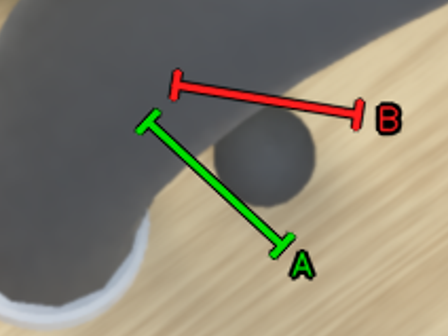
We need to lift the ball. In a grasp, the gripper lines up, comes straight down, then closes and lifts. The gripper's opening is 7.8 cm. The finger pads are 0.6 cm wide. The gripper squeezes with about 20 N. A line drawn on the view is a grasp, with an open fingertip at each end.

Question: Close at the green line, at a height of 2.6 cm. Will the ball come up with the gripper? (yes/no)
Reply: no
